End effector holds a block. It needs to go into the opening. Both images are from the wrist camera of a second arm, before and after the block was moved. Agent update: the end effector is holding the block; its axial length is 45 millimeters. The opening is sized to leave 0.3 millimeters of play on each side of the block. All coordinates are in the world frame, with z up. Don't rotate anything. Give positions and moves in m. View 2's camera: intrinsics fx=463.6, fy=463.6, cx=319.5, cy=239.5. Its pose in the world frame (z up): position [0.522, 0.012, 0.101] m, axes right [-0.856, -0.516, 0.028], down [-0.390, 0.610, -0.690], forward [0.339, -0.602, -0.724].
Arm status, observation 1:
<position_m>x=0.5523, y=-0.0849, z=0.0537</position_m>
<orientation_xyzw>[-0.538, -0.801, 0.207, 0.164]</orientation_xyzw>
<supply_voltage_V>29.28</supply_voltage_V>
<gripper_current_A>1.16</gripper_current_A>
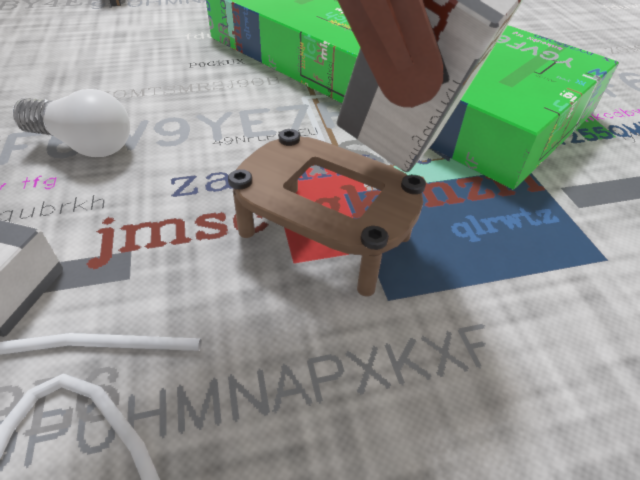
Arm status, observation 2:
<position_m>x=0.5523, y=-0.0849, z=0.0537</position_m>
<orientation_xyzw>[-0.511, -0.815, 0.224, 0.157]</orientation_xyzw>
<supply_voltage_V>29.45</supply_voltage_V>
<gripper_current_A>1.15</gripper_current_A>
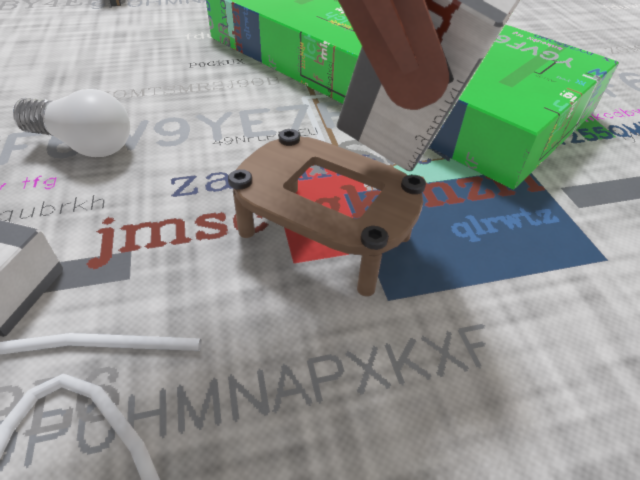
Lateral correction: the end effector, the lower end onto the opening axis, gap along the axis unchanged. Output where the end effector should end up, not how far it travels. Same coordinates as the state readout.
x=0.5596, y=-0.0711, z=0.0537
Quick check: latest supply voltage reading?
29.45 V
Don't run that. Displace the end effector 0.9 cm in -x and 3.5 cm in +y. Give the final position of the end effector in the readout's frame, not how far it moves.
x=0.5433, y=-0.0499, z=0.0537
